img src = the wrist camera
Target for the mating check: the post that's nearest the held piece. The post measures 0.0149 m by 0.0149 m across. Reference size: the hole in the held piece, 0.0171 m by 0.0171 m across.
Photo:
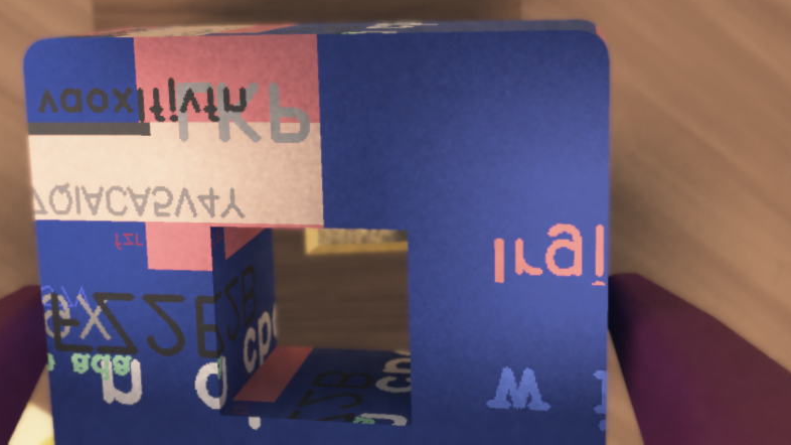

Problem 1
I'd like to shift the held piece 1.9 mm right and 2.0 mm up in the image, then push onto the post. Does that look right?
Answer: Not yet. Tilt the held piece's rear end 14 deg right, pivoting on its leading end. Then make that move, and push it straight on.
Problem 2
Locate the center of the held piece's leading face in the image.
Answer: x=354, y=268
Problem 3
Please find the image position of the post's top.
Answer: x=364, y=196
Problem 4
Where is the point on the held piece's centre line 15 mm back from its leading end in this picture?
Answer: x=318, y=315
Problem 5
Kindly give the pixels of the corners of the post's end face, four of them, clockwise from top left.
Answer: x=314, y=151, x=411, y=147, x=413, y=241, x=318, y=245
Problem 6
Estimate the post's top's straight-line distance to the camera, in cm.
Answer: 13.1 cm
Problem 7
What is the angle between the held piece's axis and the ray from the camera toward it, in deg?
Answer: 20 deg
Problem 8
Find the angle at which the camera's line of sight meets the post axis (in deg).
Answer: 13 deg
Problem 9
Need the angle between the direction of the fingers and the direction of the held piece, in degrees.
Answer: 15 deg
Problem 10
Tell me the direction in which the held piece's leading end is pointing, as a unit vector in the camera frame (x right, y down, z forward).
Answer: [0.19, -0.17, 0.97]
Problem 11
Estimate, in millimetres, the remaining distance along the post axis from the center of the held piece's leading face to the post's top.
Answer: Can't tell exactly when looking along the axis: about 21 to 35 mm. A look from the side would settle it.
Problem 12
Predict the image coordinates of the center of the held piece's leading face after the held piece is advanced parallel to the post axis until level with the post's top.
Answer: x=349, y=212
